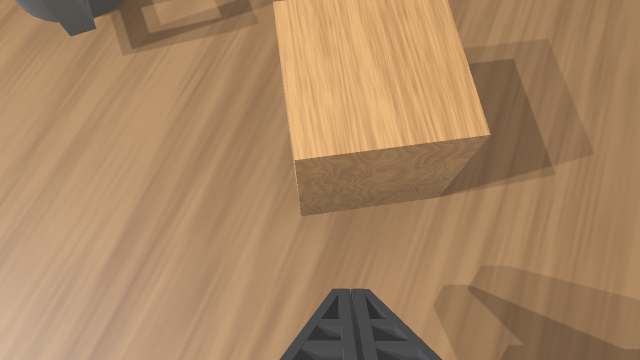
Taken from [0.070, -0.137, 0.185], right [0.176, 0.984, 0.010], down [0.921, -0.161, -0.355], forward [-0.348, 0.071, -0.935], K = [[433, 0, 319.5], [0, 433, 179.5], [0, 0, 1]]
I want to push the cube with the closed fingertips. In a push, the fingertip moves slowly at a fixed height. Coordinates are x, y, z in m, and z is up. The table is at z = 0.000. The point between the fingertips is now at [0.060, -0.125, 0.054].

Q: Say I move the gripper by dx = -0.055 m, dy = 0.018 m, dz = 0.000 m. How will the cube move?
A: It slides along with almost no turn.
